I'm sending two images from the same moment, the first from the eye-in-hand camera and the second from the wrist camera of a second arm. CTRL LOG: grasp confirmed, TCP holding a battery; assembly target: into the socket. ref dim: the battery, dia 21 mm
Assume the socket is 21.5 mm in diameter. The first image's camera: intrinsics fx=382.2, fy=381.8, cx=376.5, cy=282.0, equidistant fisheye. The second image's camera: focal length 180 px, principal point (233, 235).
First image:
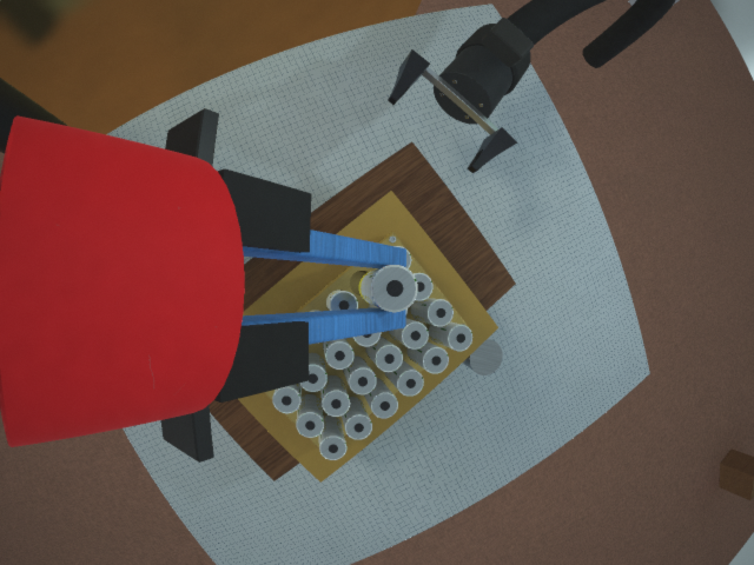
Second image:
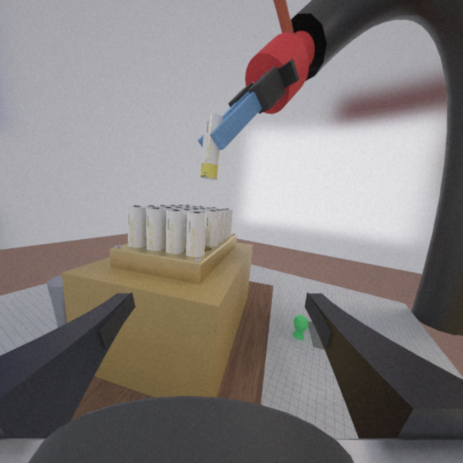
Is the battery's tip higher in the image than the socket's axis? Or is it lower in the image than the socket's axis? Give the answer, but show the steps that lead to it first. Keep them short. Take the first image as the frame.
Leading end at (375, 287), socket at (362, 283)
Gap along the axis ≈ 88.8 mm
Pushed straight in, it lands at (357, 287)
Its miss has a component of 4.4 px down in the image
Scale that way ≈ 1.18 px/mm
Offset = 4.4 / 1.18 = 3.7 mm
So: lower

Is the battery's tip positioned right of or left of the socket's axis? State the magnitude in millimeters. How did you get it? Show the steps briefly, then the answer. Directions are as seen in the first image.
Leading end at (375, 287), socket at (362, 283)
Gap along the axis ≈ 88.8 mm
Pushed straight in, it lands at (357, 287)
Its miss has a component of 4.4 px left
Scale that way ≈ 1.17 px/mm
Offset = 4.4 / 1.17 = 3.8 mm
So: 3.8 mm left
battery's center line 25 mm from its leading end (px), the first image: (380, 287)
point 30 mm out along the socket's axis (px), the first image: (367, 282)
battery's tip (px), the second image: (208, 178)
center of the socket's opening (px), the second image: (203, 248)
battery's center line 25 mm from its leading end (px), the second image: (210, 157)
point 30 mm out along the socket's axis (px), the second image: (205, 226)
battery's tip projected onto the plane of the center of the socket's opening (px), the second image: (205, 247)

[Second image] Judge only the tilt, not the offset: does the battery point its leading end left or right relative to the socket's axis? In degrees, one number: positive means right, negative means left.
-2

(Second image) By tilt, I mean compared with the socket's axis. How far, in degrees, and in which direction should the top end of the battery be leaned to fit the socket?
2° to the left
